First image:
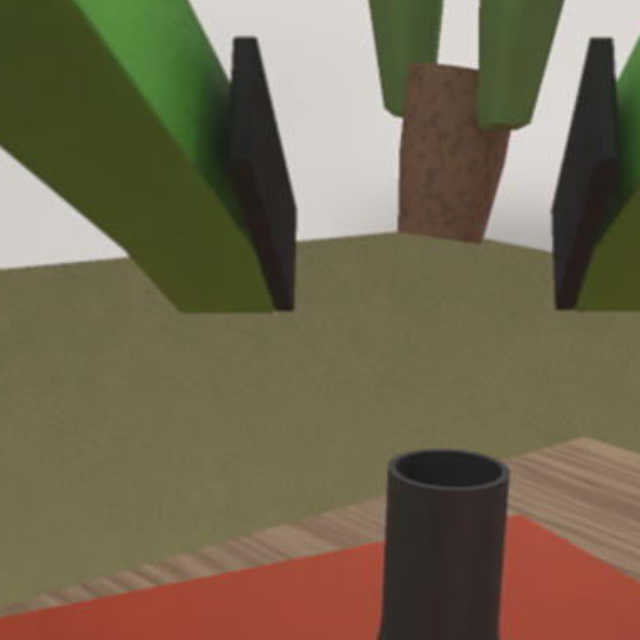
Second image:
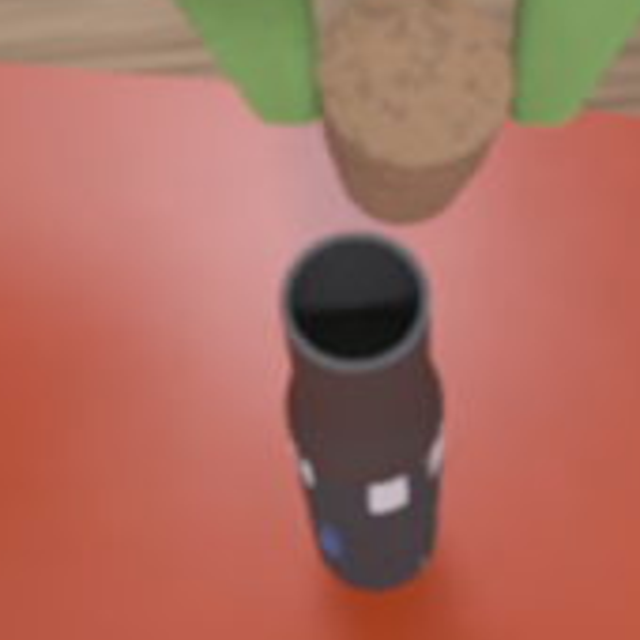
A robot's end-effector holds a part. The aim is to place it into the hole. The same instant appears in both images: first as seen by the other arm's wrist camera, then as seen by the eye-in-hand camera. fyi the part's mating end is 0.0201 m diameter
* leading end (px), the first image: [439, 238]
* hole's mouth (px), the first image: [448, 468]
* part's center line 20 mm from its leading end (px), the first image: [455, 132]
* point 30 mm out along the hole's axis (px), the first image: [457, 317]
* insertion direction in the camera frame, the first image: [-0.05, 0.96, 0.26]
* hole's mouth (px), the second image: [355, 299]
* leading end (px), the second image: [401, 165]
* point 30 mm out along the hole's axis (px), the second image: [347, 210]
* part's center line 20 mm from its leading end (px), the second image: [410, 108]
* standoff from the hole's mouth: 43.8 mm
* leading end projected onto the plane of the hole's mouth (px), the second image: [403, 303]
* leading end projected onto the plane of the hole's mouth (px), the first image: [427, 456]

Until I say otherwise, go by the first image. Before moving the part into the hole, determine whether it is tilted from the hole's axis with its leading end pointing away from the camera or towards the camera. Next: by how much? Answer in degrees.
9 degrees towards

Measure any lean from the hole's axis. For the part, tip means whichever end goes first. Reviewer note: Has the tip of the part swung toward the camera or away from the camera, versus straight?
The tip has swung 9° toward the camera.

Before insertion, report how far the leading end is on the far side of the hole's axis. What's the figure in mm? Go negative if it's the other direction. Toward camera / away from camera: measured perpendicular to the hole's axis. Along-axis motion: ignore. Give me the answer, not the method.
6.3

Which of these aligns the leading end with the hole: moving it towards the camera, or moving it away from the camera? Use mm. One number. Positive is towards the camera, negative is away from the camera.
6.3

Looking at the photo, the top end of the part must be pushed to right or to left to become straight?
left

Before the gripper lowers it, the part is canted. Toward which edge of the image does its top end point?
Right
